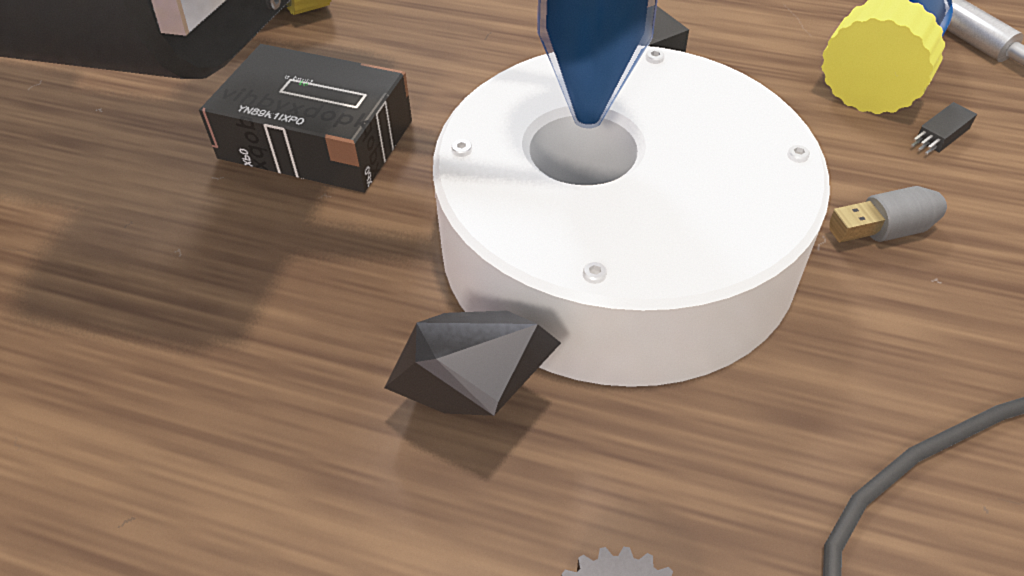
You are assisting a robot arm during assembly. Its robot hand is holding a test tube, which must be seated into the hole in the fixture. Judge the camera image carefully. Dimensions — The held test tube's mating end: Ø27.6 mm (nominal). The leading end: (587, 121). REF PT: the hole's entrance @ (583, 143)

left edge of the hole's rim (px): (529, 140)
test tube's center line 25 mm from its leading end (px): (594, 29)
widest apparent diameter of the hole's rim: 109 px
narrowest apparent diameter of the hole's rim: 70 px
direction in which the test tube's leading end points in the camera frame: [-0.01, 0.73, 0.68]
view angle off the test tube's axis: 58.9°
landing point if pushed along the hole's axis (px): (585, 149)

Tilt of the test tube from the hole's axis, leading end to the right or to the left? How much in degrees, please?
left, 0.6°

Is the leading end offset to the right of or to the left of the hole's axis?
right

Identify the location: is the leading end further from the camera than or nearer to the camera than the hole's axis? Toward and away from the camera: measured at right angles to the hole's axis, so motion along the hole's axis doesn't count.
nearer

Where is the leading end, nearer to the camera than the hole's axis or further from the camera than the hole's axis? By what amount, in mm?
nearer, 2.5 mm

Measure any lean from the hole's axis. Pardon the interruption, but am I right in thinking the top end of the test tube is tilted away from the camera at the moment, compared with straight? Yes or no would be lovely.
Yes

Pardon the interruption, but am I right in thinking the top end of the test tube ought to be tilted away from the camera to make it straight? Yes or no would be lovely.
No
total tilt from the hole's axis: 7.1°
